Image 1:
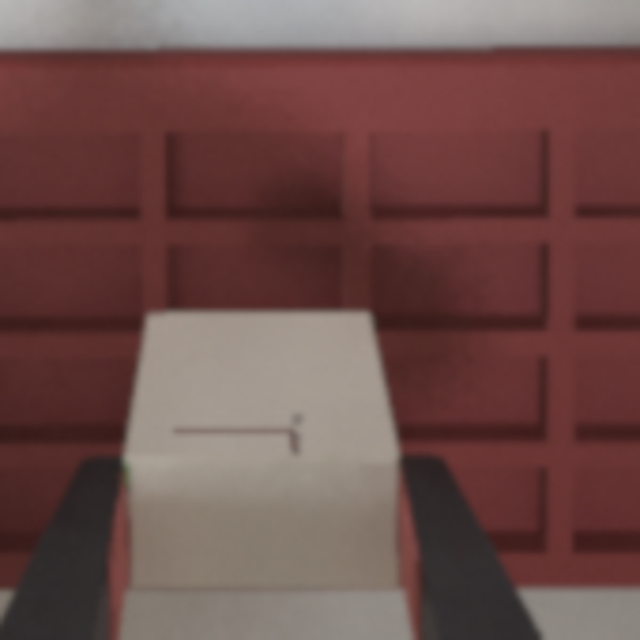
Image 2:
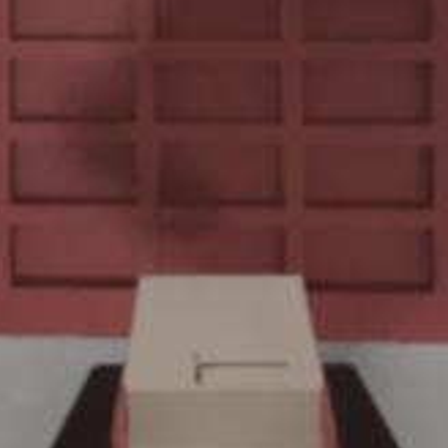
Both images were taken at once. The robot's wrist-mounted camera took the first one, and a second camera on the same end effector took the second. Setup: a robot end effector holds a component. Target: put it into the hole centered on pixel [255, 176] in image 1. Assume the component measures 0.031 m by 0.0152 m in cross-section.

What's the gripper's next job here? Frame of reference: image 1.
Move the component 1 mm right and 10 mm to the near side. Then guide it straight in.

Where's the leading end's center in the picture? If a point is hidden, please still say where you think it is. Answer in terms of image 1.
[259, 363]

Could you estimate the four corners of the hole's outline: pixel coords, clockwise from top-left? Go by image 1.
[165, 132], [344, 131], [344, 219], [166, 220]

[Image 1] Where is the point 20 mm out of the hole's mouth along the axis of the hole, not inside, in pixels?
[258, 239]

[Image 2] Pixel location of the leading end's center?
[221, 312]

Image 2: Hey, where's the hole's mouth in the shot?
[220, 258]

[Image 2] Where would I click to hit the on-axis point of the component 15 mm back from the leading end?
[222, 372]

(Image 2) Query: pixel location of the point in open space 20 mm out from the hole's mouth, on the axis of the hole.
[220, 313]

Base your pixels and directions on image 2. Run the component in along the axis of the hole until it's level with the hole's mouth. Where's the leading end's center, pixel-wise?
[221, 218]

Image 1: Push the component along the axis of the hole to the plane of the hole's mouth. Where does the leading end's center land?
[253, 230]

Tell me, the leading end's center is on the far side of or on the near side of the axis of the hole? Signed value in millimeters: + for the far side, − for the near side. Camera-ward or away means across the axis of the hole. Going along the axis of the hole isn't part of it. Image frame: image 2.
-10

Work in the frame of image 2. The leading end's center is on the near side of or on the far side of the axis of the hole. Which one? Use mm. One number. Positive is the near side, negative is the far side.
+10
